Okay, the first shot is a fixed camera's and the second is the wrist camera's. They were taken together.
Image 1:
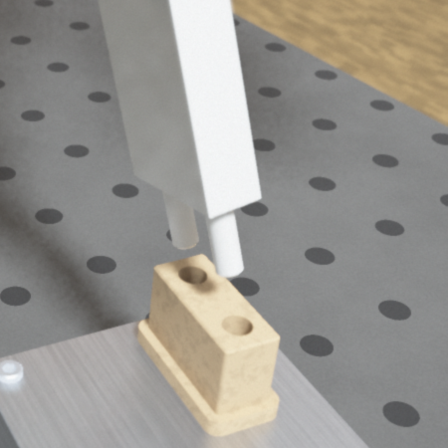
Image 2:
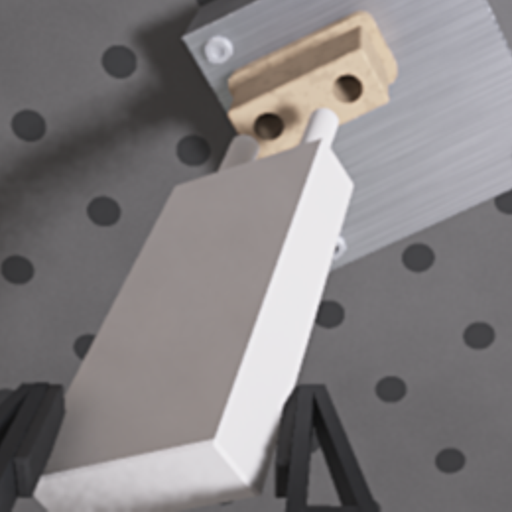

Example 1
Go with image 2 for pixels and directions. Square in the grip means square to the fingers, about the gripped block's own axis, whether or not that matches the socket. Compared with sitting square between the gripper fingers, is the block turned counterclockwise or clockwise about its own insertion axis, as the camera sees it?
Counterclockwise

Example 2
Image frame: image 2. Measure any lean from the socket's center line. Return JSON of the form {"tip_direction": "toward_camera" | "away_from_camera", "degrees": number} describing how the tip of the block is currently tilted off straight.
{"tip_direction": "toward_camera", "degrees": 16}

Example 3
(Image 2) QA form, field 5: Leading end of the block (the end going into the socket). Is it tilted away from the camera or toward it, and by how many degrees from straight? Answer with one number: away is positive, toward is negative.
-16°

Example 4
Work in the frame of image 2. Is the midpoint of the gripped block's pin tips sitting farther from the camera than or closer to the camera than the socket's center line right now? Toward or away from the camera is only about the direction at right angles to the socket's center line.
Farther

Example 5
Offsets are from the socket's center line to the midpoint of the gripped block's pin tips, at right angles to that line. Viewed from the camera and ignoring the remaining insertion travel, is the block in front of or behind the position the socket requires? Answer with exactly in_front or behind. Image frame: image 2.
behind
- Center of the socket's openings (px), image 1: [214, 299]
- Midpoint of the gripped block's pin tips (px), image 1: [207, 258]
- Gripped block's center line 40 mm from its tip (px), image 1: [170, 60]
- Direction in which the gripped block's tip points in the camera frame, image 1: [0.23, 0.90, 0.37]
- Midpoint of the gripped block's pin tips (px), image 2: [284, 131]
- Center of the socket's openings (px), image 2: [308, 107]
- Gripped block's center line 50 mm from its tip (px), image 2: [197, 343]
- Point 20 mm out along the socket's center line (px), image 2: [301, 150]
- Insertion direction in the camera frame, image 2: [-0.02, -0.30, 0.95]
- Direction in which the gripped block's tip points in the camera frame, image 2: [0.16, -0.52, 0.84]
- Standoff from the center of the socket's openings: 7.1 mm
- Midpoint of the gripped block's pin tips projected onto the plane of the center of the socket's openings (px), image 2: [287, 117]
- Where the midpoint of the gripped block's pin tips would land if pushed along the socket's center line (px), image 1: [203, 286]
